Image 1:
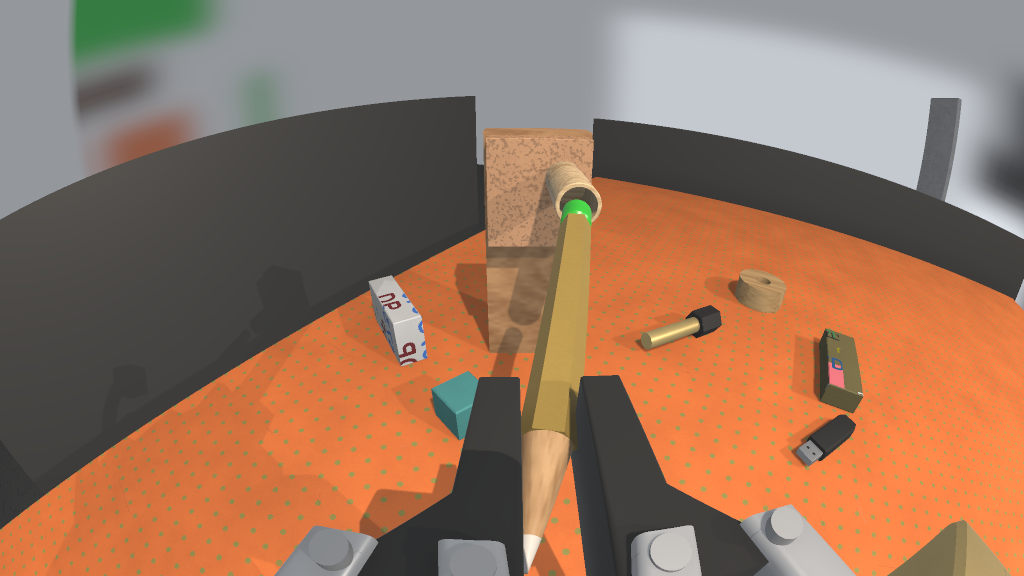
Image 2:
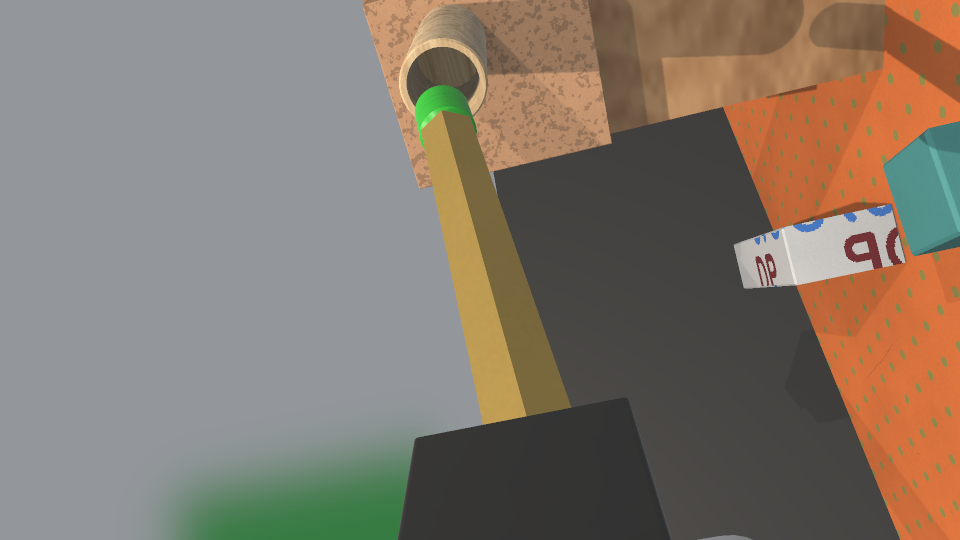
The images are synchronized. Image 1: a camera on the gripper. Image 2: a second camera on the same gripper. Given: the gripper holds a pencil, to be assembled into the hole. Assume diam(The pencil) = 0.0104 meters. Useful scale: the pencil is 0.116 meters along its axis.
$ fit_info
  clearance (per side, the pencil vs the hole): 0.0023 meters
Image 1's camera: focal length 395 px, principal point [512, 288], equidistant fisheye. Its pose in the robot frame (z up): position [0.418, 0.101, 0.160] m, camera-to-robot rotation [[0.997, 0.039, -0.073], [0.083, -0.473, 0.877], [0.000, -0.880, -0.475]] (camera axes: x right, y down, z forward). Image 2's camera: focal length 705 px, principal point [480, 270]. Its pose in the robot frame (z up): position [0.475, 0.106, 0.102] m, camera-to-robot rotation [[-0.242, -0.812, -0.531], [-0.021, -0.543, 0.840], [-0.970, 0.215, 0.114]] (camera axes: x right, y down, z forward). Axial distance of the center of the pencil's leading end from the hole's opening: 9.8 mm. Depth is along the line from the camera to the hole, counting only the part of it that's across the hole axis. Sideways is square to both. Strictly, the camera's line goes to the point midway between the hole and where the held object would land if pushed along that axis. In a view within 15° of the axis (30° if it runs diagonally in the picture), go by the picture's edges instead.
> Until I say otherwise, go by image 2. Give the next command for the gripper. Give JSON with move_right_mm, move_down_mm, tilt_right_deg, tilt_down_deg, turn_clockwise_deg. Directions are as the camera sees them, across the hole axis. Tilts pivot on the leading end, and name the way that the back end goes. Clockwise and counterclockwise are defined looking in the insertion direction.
{"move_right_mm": 0.0, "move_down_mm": -2.3, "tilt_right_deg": -9, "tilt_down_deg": -9, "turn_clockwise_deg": 0}
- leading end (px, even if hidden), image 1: [577, 212]
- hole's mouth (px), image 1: [578, 205]
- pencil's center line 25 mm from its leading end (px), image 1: [573, 245]
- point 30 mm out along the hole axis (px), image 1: [593, 233]
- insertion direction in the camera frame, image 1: [0.00, -0.47, 0.88]
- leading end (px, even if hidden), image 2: [441, 109]
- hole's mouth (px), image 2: [443, 84]
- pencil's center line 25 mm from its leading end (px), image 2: [459, 172]
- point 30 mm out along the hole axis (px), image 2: [435, 128]
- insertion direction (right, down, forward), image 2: [0.00, -0.47, 0.88]
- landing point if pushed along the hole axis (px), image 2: [443, 95]
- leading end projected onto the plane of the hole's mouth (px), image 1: [573, 204]
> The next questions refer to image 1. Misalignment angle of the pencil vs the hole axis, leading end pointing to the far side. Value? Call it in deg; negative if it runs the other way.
0
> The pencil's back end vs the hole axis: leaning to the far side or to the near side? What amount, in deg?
0°
